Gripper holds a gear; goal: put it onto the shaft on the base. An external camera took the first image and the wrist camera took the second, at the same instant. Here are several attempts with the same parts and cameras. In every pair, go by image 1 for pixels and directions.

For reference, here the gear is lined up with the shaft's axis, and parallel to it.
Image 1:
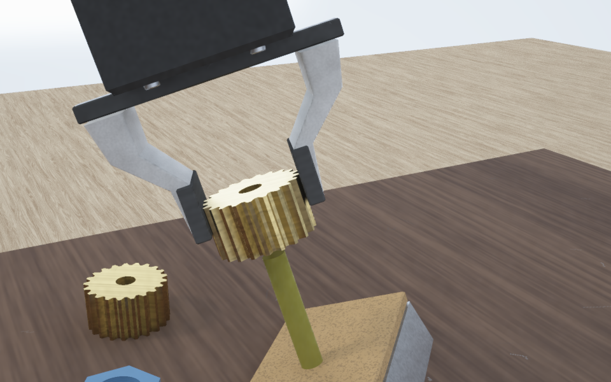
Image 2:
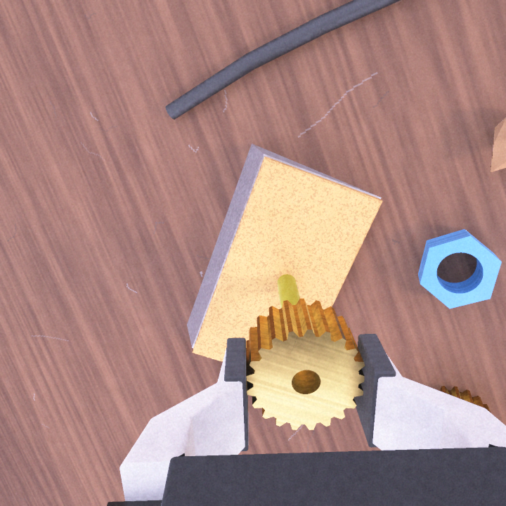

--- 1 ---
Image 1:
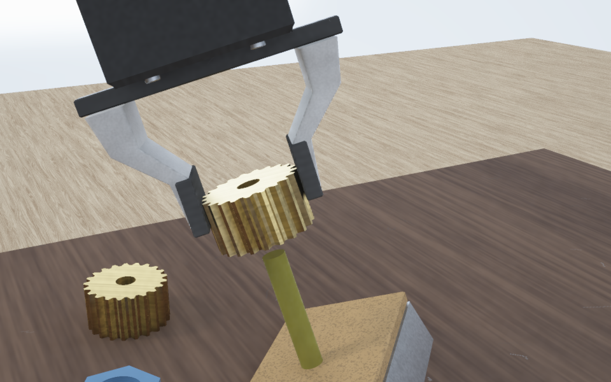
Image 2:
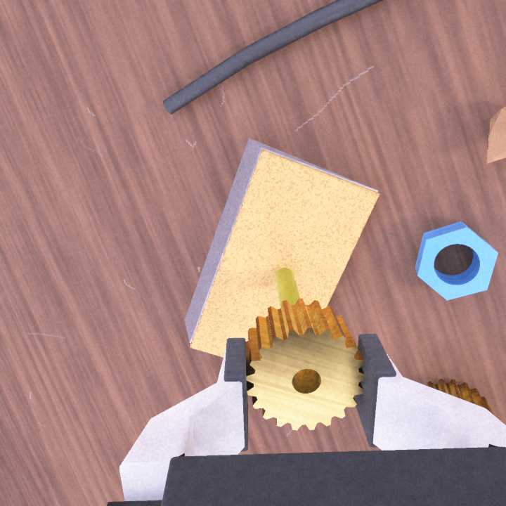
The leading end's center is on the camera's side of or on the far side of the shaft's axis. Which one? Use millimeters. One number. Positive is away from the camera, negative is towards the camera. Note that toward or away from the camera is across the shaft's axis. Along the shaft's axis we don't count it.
3.2

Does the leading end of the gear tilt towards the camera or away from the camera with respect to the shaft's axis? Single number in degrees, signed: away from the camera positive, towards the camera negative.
1

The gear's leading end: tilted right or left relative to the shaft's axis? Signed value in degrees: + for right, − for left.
1

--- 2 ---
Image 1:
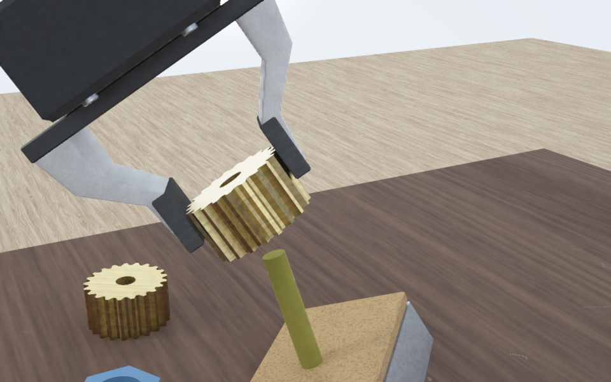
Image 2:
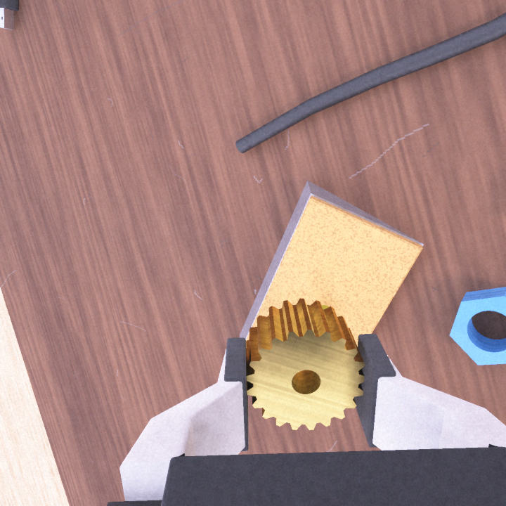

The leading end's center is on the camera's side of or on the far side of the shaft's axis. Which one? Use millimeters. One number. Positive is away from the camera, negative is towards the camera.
-18.4

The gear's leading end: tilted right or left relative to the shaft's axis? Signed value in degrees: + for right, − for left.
16
